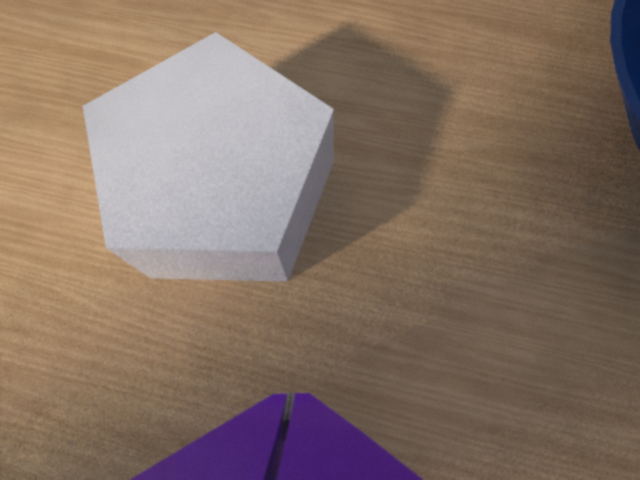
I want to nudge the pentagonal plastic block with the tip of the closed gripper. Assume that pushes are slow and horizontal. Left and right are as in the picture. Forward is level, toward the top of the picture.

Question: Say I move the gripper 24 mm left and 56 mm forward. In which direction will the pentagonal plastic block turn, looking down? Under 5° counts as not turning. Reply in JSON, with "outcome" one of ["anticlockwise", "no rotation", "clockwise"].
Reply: {"outcome": "no rotation"}

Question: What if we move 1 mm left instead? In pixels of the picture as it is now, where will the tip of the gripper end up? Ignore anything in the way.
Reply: [287, 402]
